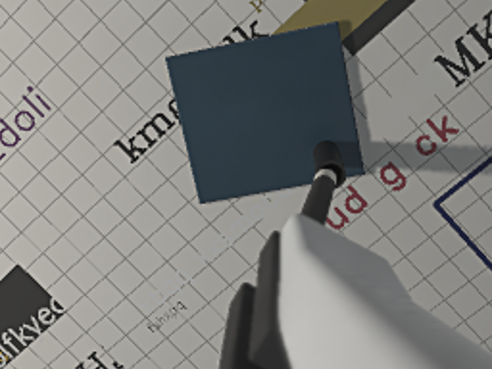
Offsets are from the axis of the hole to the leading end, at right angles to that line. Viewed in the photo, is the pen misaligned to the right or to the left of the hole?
Left
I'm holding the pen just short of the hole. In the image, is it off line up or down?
up
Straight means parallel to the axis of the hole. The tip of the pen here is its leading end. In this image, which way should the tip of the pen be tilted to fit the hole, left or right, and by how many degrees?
Left, 6.9 degrees
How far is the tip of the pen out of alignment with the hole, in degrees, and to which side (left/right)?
6.9 degrees, right
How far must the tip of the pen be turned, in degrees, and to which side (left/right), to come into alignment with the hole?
6.9 degrees, left
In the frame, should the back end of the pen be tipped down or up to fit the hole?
down
